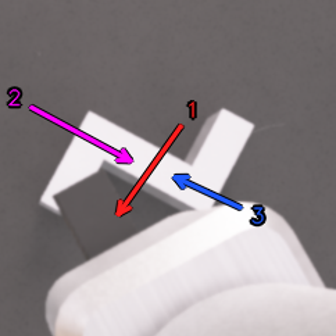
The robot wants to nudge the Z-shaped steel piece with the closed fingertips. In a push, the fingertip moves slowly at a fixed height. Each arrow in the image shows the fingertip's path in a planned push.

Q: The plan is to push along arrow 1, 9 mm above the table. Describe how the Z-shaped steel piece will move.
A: It slides, and turns clockwise by about 35° (seen from above).
